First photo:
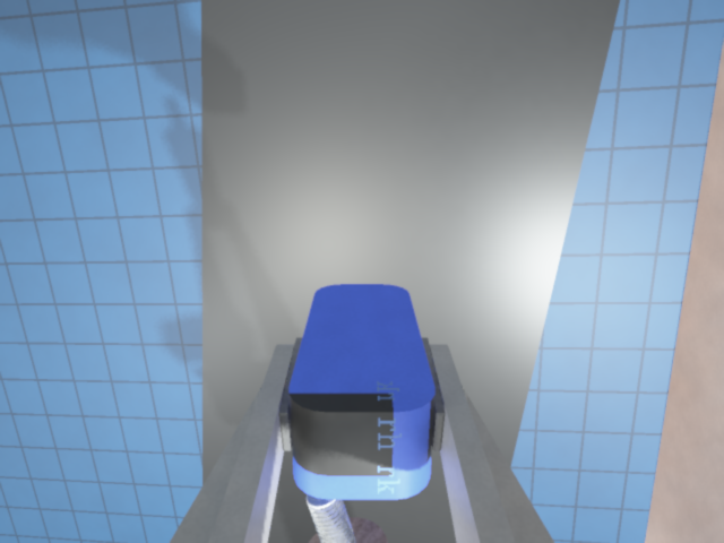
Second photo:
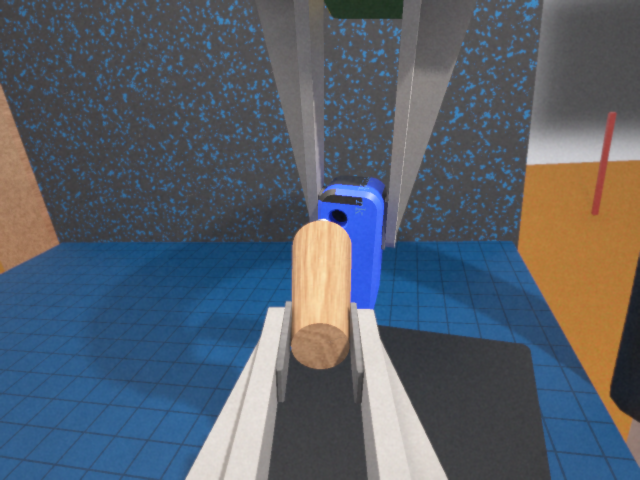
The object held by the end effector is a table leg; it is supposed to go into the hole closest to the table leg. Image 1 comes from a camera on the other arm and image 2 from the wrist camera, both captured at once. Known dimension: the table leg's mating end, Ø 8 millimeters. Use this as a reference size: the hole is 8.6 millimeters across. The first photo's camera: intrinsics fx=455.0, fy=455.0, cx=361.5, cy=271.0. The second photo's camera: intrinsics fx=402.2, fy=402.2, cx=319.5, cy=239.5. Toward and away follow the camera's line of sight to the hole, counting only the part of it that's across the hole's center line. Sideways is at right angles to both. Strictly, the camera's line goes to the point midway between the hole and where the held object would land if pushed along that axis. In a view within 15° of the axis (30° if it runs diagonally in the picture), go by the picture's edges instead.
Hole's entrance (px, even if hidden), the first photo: [340, 458]
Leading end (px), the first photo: [322, 493]
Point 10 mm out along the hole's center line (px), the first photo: [340, 493]
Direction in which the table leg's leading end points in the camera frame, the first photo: [-0.24, -0.92, -0.30]
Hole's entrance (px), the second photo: [337, 219]
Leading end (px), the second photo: [322, 227]
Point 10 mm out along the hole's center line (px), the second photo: [332, 228]
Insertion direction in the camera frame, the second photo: [0.25, -0.43, 0.87]
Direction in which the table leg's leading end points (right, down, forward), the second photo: [0.01, -0.43, 0.90]
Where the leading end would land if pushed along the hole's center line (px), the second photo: [327, 218]
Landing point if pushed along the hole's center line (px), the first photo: [320, 458]

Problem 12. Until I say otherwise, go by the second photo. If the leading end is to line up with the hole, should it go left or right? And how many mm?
3.9 mm right

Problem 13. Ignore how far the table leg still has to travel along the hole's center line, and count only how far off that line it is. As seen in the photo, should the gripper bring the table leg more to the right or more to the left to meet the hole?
It should bring it more to the right.

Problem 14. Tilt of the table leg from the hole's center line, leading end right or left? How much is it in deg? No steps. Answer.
12° left

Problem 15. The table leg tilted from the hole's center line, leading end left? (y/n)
Yes

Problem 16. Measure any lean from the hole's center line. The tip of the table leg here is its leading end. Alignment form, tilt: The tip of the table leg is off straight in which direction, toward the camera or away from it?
The tip is off straight by 7° away from the camera.
